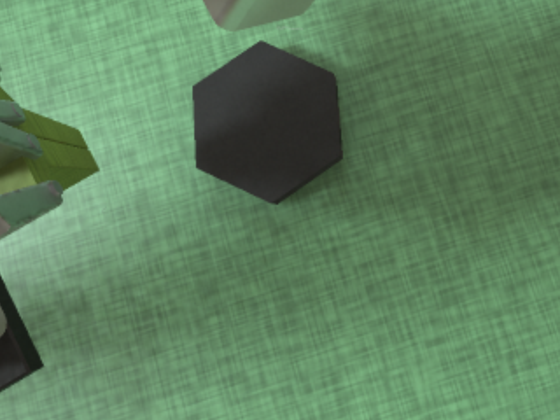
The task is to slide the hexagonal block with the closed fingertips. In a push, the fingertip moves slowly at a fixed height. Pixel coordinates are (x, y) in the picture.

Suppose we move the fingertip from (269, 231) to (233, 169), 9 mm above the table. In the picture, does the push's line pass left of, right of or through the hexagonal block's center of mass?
Left of it

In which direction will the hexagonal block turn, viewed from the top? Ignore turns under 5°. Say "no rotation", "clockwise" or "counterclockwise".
clockwise
